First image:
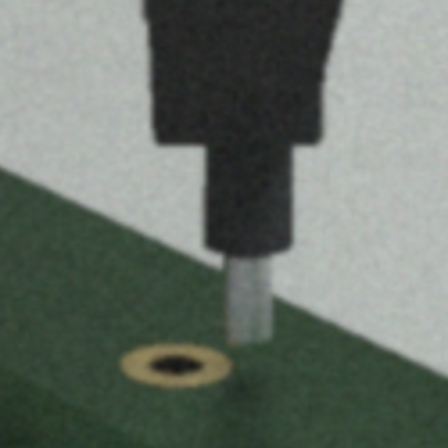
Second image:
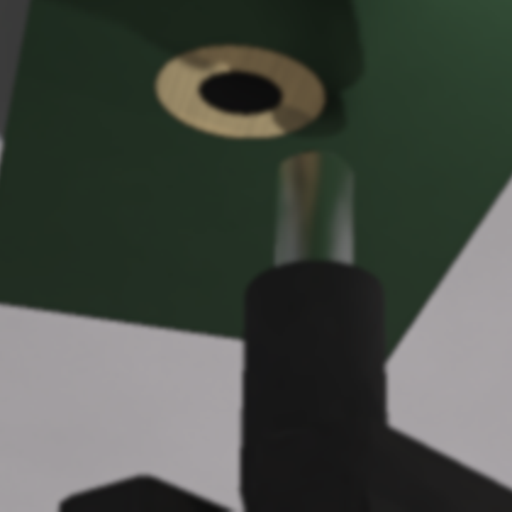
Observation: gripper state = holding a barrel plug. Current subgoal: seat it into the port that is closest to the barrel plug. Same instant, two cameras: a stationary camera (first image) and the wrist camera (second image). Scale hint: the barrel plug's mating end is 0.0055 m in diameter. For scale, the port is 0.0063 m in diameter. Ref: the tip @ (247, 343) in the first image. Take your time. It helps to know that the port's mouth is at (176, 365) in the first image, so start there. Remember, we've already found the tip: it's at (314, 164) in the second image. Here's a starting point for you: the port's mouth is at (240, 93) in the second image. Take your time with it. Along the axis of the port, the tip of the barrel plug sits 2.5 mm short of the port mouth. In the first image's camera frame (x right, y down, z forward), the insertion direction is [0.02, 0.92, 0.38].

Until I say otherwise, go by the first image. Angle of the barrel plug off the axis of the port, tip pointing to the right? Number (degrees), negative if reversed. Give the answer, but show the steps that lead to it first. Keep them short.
Tip at (247, 343)
20 mm back along its center line: (248, 165)
If it were straight, that would be at (250, 170)
The difference has a component of 2.1 px to the left
At about 9.28 px/mm, that's 2.1 / 9.28 = 0.2 mm
Its rear end leans asin(0.2 / 20) = 1° that way, so its tip points to the right
=> 1

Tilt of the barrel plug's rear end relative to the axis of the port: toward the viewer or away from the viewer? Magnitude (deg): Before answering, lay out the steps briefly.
If it were straight, the barrel plug would be seen about 69° from end-on
It's seen about 74° from end-on
Its rear end leans 74 - 69 = 5° away from the viewer, so its tip points toward the viewer
=> Away, 5 degrees

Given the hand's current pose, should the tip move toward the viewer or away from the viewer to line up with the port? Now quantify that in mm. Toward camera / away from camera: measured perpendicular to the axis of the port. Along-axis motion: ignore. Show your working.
The first image: tip at (247, 343), port at (176, 365)
The second image: tip at (314, 164), port at (240, 93)
Let g be the gap along the axis, d the offset away from the first image's camera, and s the offset to the right in the first image
s ≈ 7.7 mm
In the first image it looks 2.6 mm out along the axis: 0.93 g + 0.37 d = 2.6
In the second image it looks 6.0 mm across the axis (right is positive): 0.71 d + 0.7 s = 6.0
Solving: g = 2.5 mm, d = 0.9 mm
=> Toward, 0.9 mm

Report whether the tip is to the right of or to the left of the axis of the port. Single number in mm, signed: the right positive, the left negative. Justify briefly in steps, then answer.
Tip at (247, 343), port at (176, 365)
Gap along the axis ≈ 2.5 mm
Pushed straight in, it lands at (246, 364)
Its miss has a component of 70.4 px to the right
Scale that way ≈ 9.12 px/mm
Offset = 70.4 / 9.12 = 7.7 mm
=> 7.7
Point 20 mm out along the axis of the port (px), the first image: (178, 193)
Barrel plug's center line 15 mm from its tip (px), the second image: (314, 347)
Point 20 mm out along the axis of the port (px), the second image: (211, 352)
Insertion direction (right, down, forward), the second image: [0.02, -0.78, 0.62]
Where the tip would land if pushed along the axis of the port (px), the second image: (316, 136)
